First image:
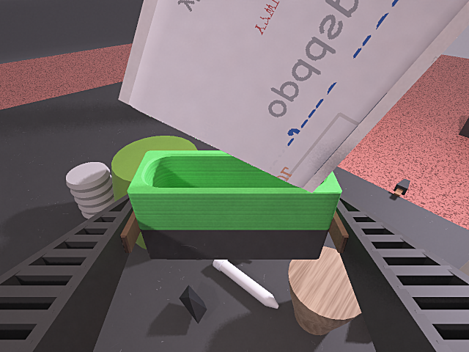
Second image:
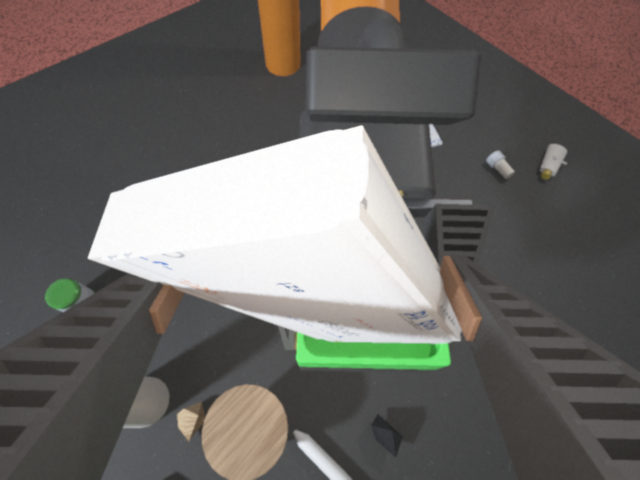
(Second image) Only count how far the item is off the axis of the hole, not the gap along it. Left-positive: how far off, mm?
-3 mm
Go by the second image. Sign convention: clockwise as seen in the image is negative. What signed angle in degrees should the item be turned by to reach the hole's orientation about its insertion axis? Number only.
4
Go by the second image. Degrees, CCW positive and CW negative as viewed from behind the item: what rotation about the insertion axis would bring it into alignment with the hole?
4°
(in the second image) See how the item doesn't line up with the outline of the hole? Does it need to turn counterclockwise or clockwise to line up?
counterclockwise
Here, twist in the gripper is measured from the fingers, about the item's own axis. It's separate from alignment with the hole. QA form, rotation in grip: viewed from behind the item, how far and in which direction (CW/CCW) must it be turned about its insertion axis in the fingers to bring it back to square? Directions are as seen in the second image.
4° CCW
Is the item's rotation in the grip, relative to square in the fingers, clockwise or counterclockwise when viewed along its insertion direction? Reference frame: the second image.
Clockwise
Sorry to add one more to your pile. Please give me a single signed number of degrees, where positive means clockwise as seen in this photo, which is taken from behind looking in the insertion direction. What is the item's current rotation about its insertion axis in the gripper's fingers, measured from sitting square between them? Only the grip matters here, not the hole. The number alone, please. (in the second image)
4
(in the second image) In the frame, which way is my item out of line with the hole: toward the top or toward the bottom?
top
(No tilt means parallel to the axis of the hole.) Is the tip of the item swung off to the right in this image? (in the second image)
Yes.
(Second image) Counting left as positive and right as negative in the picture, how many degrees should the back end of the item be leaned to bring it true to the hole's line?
-28°
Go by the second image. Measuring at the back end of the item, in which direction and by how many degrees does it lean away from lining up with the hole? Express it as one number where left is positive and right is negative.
+28°
